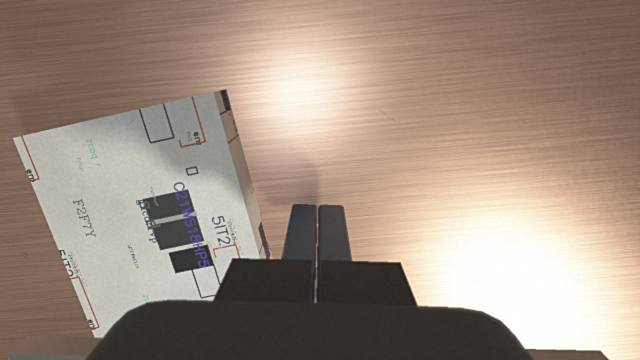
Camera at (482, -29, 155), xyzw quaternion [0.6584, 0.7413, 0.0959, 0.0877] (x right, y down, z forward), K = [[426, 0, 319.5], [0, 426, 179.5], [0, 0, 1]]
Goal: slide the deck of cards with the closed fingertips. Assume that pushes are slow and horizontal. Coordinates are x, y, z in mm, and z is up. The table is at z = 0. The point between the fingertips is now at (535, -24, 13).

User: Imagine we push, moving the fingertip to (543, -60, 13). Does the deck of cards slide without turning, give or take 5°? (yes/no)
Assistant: yes

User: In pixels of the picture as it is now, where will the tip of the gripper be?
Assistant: (216, 231)
